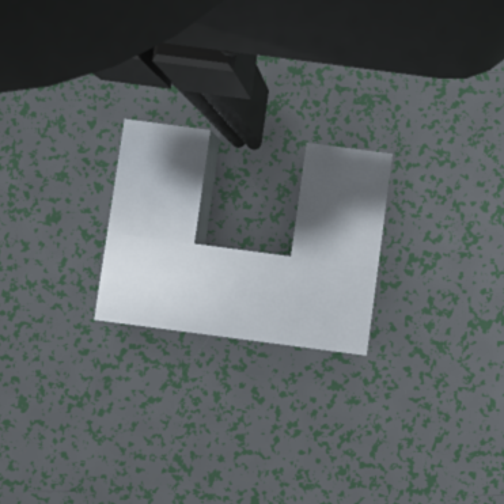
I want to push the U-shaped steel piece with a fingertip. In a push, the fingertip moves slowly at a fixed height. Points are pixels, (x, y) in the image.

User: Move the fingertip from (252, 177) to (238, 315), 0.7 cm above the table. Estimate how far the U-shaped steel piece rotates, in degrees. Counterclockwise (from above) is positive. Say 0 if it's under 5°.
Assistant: 0

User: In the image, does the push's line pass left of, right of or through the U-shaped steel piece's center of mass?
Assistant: Through it

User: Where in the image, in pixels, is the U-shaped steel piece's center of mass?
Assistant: (246, 248)

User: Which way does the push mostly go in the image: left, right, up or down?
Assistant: down
